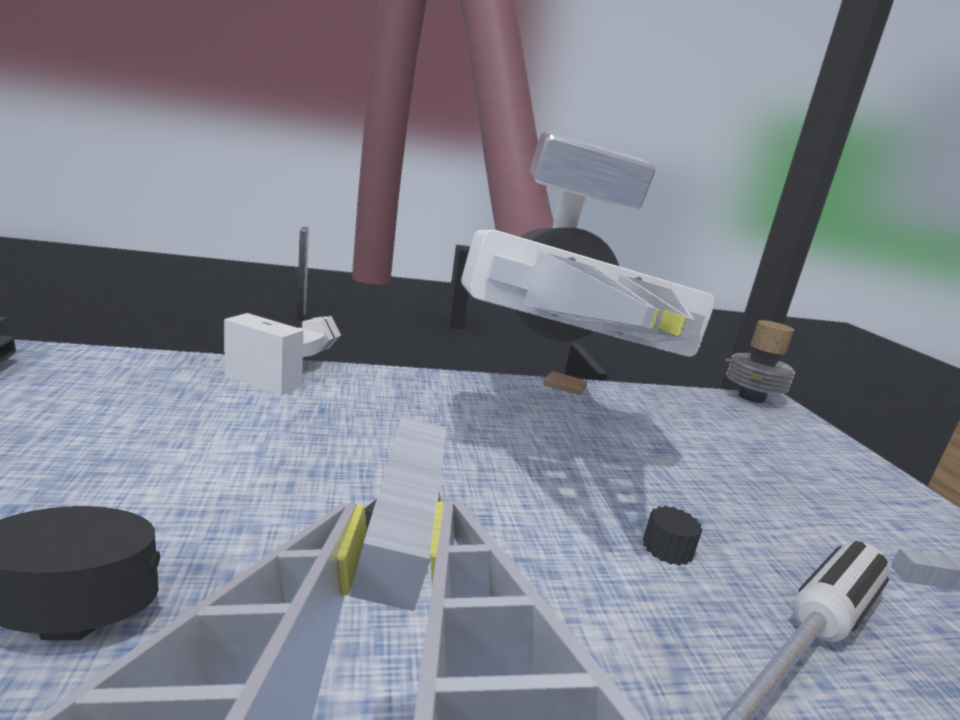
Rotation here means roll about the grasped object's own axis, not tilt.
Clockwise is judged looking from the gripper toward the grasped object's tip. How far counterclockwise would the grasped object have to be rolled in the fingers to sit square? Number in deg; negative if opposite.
18
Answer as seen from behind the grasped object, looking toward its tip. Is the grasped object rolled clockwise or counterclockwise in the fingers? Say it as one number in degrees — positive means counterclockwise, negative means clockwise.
-18
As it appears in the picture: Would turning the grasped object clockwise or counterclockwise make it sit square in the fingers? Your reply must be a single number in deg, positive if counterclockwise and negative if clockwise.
18
